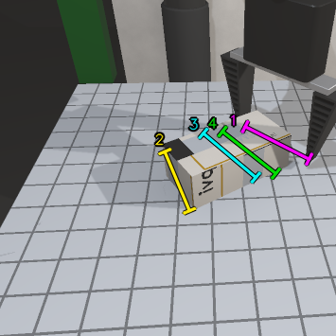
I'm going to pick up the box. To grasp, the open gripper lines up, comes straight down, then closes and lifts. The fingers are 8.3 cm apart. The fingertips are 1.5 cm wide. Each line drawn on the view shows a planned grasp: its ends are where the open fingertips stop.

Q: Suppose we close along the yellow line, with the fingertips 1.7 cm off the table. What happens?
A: It slips out as the fingers close.
